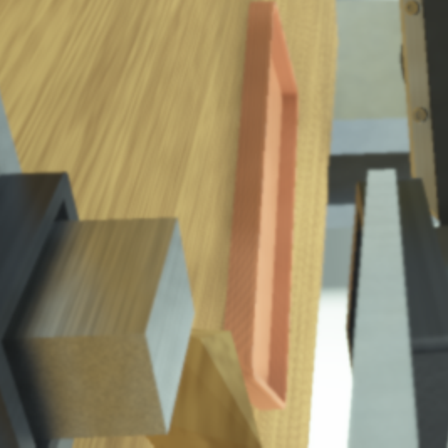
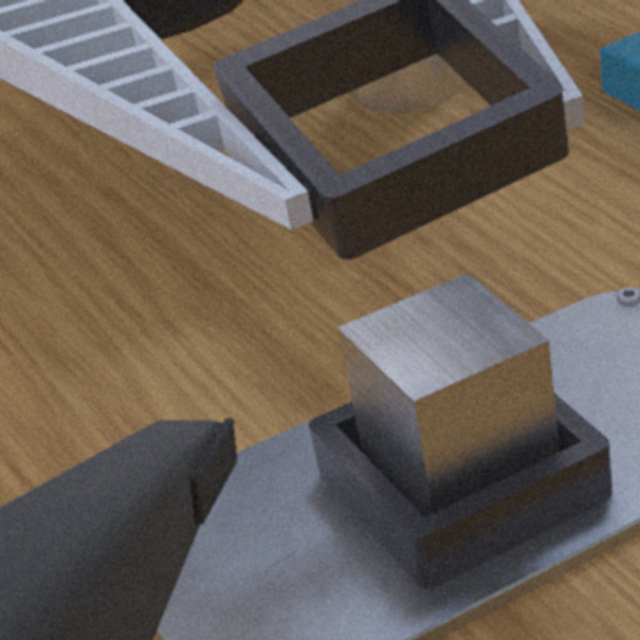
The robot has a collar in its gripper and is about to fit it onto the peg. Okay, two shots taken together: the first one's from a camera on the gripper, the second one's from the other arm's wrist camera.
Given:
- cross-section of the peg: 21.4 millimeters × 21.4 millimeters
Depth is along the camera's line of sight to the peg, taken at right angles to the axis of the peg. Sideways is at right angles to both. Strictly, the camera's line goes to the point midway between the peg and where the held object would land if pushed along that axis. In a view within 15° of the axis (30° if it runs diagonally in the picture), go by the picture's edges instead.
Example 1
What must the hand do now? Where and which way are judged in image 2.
Tilt the collar's back end 2.5° right and 9.6° to the far side, pivoting on its leading end. Twist it 2.4° counterclockwise, as seen from its back end. Shift the collar 2 mm right and 3 mm to the near side. Then guide it straight on.

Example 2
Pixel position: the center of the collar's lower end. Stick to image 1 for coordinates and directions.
(362, 337)

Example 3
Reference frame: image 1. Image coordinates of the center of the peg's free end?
(172, 322)

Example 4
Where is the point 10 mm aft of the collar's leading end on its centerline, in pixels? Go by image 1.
(428, 332)

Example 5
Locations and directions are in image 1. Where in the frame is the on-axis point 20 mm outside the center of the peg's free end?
(306, 317)

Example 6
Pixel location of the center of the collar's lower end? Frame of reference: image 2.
(398, 141)

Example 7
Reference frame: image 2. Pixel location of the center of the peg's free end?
(442, 333)

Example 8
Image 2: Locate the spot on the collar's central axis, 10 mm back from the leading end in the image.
(385, 77)

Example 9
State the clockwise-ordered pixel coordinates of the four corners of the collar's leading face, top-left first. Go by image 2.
(229, 127), (445, 33), (574, 155), (344, 265)

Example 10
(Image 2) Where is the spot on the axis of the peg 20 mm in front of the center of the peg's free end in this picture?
(423, 208)

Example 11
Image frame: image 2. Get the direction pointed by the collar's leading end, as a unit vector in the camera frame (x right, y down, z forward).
[0.06, 0.63, 0.77]

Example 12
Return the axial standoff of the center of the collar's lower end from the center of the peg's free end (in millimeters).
28

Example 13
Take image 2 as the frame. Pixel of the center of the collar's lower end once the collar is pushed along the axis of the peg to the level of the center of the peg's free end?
(426, 322)

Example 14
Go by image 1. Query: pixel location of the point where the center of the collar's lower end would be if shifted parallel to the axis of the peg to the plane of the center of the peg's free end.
(167, 344)
